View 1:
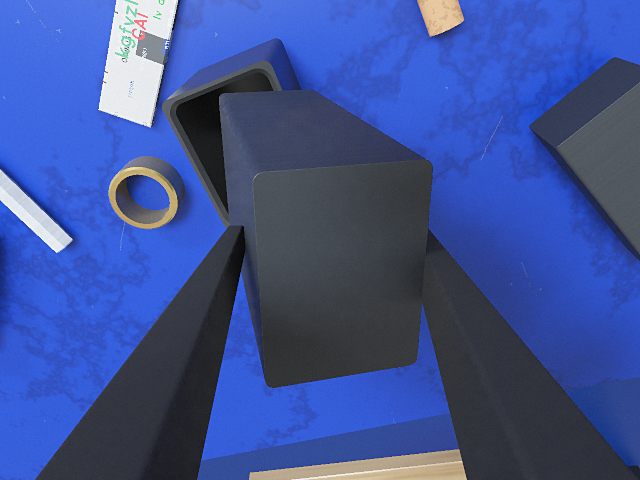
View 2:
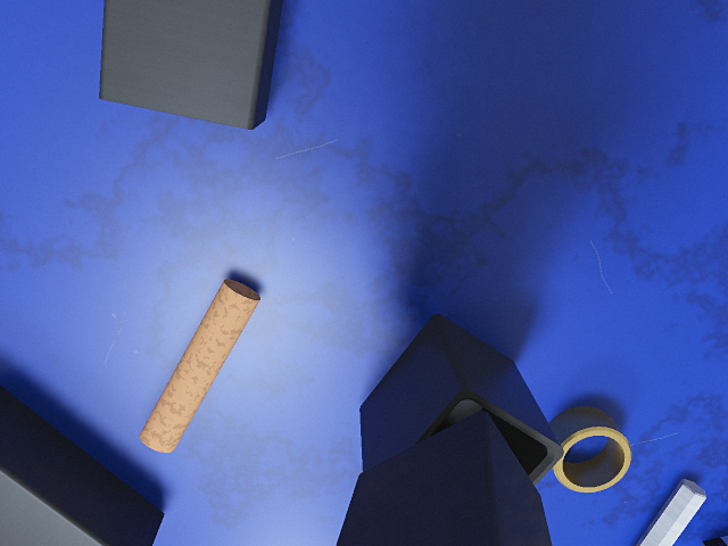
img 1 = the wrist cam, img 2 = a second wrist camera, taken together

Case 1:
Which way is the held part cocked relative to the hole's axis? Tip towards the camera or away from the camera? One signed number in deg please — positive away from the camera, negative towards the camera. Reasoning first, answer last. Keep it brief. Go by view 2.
Tip at [447, 487]
20 mm back along its center line: [445, 529]
If it were straight, that would be at [460, 540]
The difference has a component of 12.2 px towards the camera
At about 3.07 px/mm, that's 12.2 / 3.07 = 4.0 mm
Its tail end leans asin(4.0 / 20) = 12° that way, so its tip points away from the camera
Final answer: 12
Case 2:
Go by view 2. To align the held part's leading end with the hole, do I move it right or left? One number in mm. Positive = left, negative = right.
-5.0
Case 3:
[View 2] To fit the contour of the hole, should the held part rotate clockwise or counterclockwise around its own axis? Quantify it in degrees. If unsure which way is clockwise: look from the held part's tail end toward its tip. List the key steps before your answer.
Across its tip, its midline runs from [384, 518] to [514, 454]
Matched to the hole, that would run from [403, 537] to [494, 433]
So it's rolled about 21° clockwise
Final answer: 21° counterclockwise
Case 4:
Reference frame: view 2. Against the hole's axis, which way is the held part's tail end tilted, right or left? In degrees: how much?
9° left
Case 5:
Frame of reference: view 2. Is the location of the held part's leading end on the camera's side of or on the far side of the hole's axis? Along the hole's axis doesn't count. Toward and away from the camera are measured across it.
camera's side
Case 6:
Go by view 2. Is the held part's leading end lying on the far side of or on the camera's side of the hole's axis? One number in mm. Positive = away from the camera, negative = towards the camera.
-8.9
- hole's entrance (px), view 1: [246, 152]
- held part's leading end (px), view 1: [271, 158]
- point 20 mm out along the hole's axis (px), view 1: [238, 172]
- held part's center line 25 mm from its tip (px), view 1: [284, 179]
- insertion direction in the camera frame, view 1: [0.00, -0.48, 0.88]
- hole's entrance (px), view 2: [462, 479]
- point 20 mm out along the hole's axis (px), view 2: [476, 528]
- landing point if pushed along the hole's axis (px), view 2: [441, 461]
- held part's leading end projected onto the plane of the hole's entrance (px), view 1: [274, 146]
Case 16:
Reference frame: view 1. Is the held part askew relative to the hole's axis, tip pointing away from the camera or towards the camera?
away
